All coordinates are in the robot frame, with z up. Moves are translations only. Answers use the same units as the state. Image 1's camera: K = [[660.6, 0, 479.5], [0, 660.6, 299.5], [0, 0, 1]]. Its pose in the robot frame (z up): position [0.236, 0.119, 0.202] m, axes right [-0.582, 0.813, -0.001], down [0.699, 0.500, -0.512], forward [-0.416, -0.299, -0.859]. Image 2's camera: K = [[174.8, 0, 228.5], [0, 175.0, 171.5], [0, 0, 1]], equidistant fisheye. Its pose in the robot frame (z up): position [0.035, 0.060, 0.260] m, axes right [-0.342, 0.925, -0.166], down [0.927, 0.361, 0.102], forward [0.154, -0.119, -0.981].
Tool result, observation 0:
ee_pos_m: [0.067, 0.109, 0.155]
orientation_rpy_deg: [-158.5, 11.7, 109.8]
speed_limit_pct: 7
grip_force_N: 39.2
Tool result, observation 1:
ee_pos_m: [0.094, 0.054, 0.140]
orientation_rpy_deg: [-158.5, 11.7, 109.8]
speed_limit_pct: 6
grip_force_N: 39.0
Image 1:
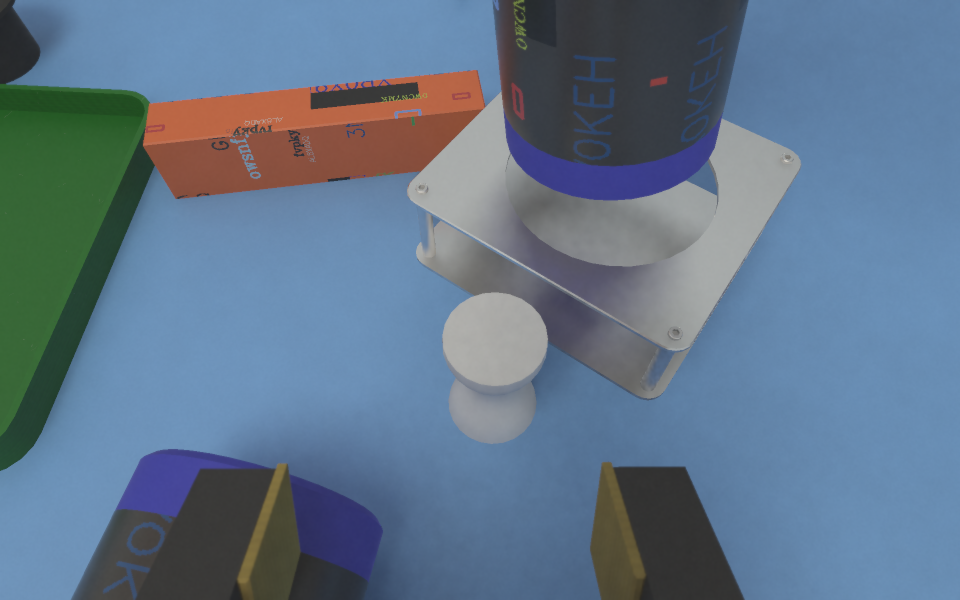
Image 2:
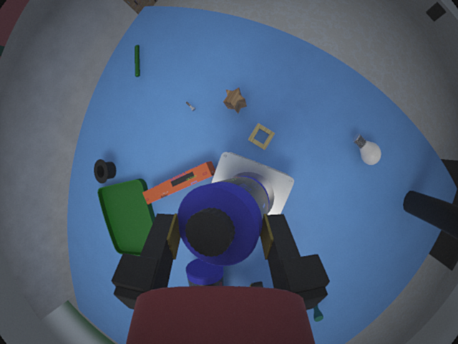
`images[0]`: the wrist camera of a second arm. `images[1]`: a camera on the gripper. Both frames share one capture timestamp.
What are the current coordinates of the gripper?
[0.094, 0.054, 0.140]
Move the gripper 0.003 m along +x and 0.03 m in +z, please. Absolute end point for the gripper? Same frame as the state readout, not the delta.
[0.097, 0.054, 0.170]
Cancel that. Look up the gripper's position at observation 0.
[0.067, 0.109, 0.155]
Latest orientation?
[-158.5, 11.7, 109.8]
